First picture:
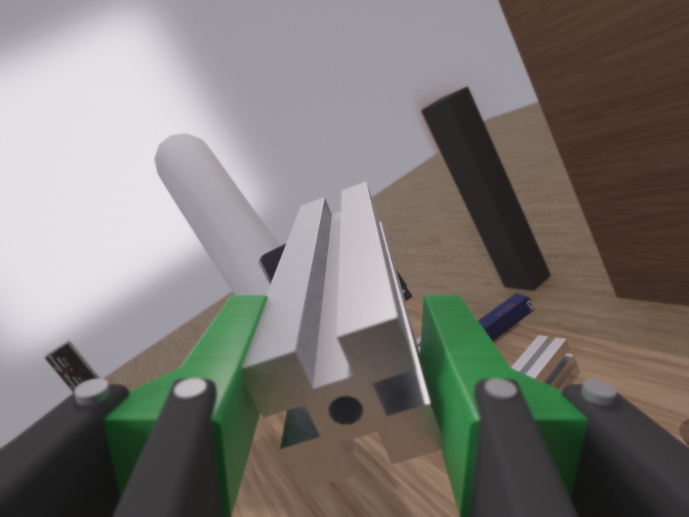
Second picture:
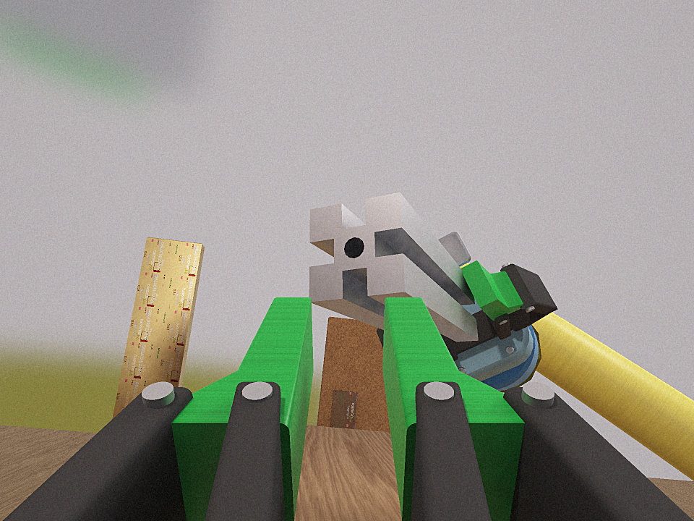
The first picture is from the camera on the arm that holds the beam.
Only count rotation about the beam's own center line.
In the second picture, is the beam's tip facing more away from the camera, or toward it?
toward

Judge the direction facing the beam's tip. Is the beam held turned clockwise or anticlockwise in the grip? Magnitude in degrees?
clockwise, 21°

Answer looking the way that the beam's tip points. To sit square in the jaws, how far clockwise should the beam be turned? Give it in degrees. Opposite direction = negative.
21

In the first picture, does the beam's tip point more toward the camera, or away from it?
away

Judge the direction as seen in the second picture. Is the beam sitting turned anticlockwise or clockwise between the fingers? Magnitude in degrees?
clockwise, 21°
